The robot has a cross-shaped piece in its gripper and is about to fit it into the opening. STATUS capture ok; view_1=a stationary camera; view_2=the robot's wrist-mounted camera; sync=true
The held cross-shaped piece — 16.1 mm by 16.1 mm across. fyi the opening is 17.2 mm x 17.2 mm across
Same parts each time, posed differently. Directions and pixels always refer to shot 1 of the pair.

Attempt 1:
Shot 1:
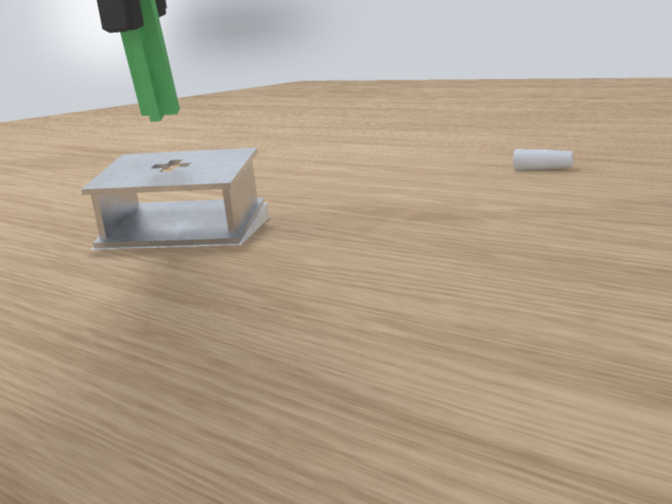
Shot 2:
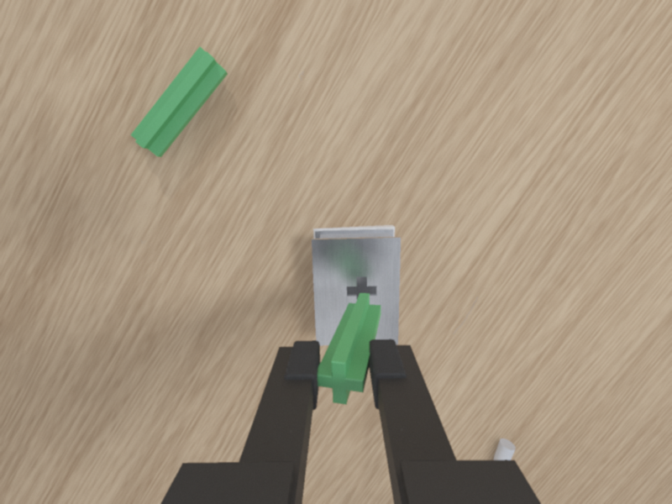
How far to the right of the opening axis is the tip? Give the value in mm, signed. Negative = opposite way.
-0.4

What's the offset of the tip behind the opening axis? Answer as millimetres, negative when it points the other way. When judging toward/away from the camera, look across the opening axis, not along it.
0.1

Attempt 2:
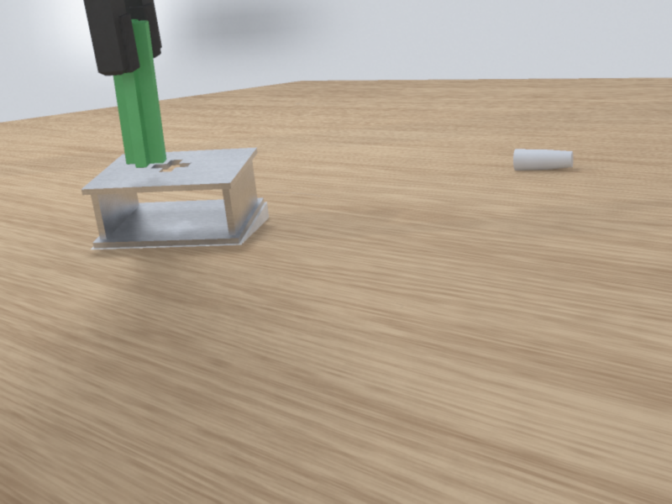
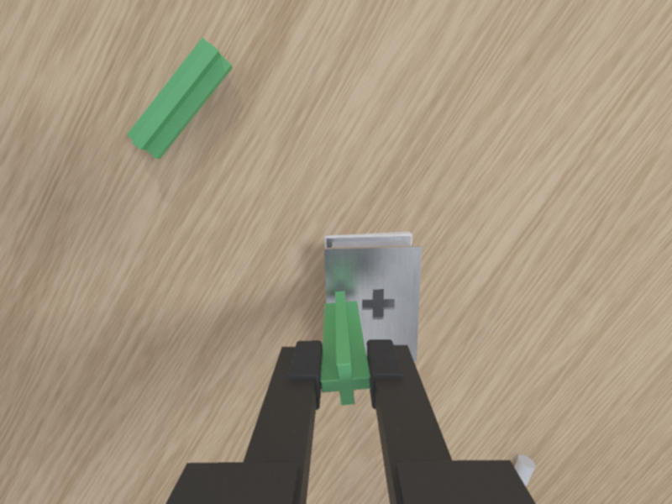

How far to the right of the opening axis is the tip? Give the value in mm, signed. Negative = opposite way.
-9.9

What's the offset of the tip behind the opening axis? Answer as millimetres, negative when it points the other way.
-17.0
